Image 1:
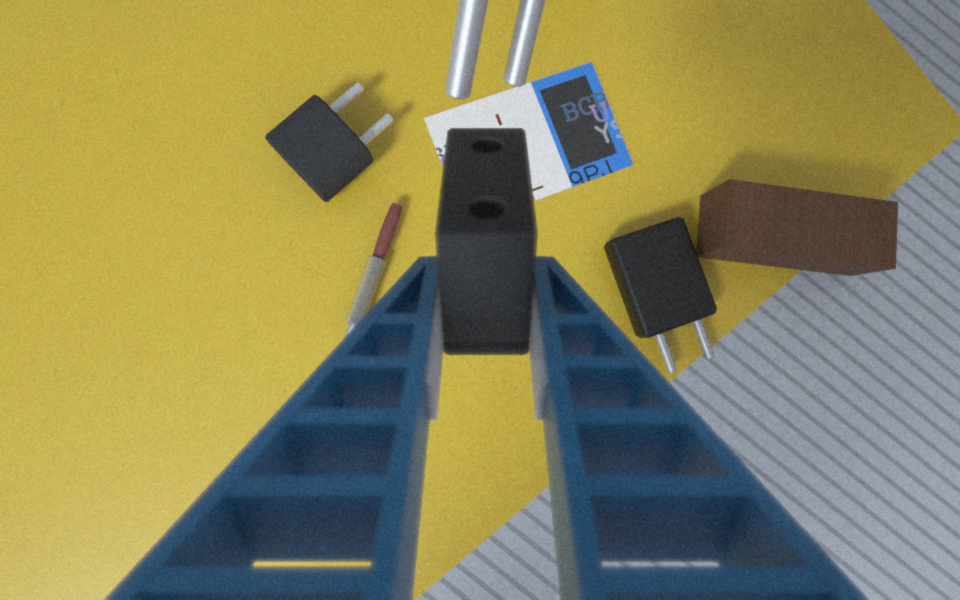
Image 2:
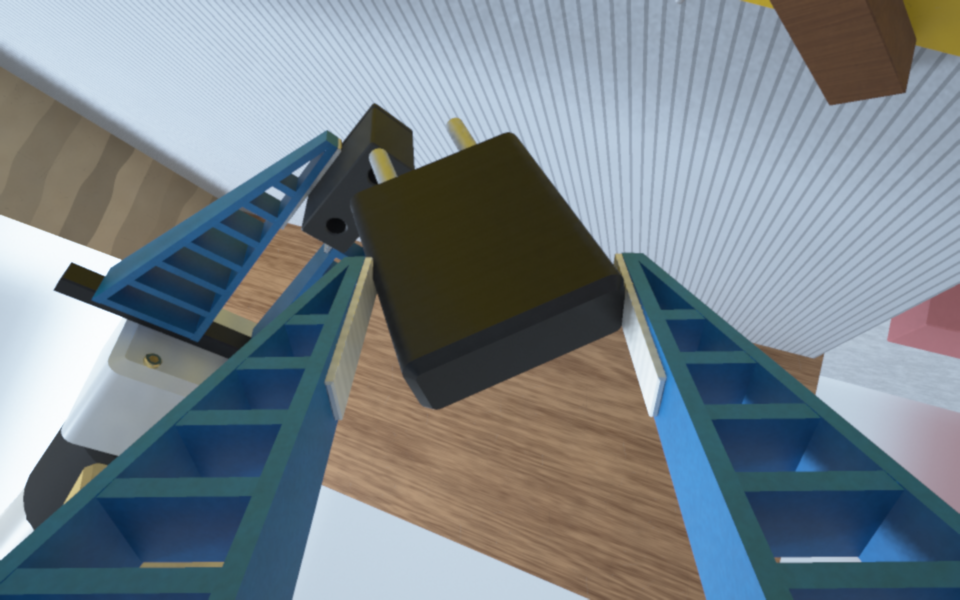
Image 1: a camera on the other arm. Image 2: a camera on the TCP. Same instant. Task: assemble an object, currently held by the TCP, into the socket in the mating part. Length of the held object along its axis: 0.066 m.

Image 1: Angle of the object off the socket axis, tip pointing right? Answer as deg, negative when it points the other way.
-12

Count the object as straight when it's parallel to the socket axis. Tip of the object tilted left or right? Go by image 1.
Left

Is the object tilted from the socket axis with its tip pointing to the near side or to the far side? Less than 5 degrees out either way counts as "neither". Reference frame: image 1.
near side

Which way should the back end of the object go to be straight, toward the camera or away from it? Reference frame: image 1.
Toward the camera, by 6°.

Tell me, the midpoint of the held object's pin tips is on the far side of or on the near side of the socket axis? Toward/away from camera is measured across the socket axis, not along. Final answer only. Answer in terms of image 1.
far side

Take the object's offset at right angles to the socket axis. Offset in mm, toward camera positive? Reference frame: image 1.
-24.3 mm

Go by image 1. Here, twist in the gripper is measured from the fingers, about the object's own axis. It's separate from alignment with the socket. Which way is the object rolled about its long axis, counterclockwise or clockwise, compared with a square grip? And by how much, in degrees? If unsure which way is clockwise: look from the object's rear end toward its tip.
counterclockwise, 12 degrees

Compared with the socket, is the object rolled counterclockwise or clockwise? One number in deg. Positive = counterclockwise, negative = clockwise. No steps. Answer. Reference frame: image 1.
-34
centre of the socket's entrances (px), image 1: (486, 173)
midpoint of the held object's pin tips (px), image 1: (487, 89)
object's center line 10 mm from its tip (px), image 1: (499, 30)
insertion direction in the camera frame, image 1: [0.00, 0.76, 0.65]
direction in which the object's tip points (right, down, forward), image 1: [-0.20, 0.80, 0.56]
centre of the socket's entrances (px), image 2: (356, 202)
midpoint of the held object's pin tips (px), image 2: (416, 140)
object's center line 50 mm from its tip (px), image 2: (489, 284)
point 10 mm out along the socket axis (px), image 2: (354, 225)
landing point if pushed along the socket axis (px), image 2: (415, 133)
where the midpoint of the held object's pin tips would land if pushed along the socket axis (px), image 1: (487, 107)
